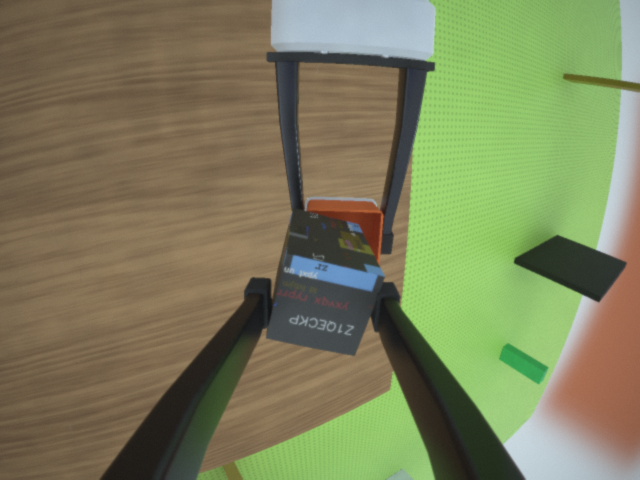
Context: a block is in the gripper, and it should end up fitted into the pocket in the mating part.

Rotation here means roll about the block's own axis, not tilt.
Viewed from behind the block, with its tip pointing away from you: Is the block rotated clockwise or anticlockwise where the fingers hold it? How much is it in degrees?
clockwise, 13 degrees

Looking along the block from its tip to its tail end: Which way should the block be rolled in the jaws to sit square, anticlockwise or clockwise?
clockwise

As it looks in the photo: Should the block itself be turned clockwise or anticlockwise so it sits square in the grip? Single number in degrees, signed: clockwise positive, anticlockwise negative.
-13

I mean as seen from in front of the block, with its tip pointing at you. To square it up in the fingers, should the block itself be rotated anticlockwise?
no
